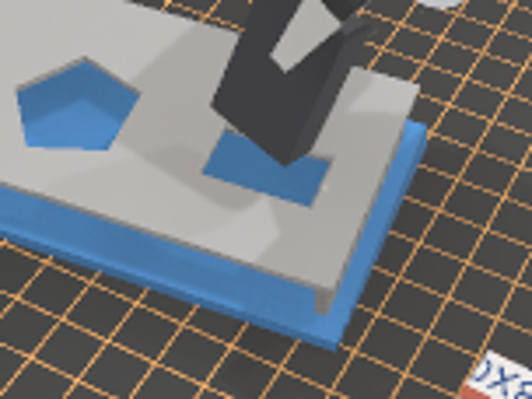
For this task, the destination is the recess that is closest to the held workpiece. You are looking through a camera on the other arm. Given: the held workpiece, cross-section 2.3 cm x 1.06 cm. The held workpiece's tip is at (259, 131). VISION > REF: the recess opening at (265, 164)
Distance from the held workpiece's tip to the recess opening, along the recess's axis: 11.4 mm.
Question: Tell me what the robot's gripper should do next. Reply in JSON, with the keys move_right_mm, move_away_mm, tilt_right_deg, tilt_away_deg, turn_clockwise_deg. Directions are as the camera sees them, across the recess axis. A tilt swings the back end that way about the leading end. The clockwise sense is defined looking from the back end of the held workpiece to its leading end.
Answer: {"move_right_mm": 1.5, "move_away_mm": -0.6, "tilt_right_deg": -20, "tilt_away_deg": -11, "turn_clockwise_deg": -19}
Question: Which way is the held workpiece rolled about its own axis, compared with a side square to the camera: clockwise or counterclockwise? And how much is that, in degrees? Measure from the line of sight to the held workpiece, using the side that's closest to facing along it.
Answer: clockwise, 23.3 deg
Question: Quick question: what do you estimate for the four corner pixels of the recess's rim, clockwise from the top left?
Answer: (224, 125), (331, 158), (309, 205), (199, 171)
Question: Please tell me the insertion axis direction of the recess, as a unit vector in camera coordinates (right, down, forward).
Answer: [0.01, 0.68, 0.74]
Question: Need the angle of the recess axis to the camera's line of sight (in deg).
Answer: 38.0 deg
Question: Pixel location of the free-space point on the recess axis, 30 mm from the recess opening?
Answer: (265, 79)
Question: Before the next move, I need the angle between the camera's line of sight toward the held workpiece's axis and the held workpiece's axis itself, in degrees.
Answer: 53.4 deg
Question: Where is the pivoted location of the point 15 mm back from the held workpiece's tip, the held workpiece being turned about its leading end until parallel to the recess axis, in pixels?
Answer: (258, 88)
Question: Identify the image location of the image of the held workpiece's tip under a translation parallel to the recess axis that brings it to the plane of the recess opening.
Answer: (259, 162)
